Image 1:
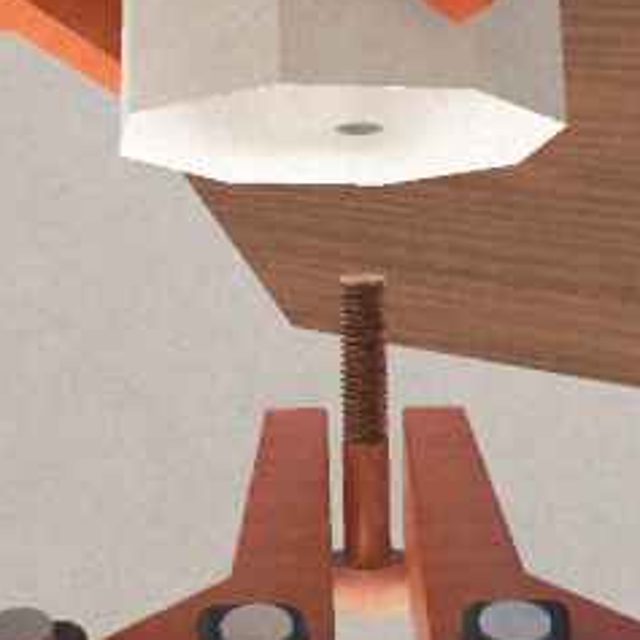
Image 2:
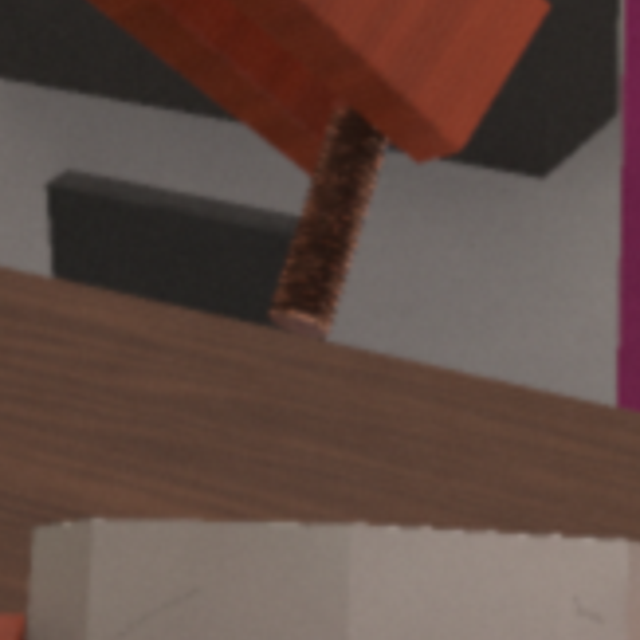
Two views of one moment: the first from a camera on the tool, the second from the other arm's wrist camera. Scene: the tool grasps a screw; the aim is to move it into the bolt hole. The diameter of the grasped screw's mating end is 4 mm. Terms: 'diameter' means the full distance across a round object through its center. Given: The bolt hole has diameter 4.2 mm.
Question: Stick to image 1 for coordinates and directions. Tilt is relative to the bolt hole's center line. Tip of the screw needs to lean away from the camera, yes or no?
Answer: Yes
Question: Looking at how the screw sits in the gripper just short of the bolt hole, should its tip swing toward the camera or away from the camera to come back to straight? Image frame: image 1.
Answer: Its tip should swing 16° away from the camera.
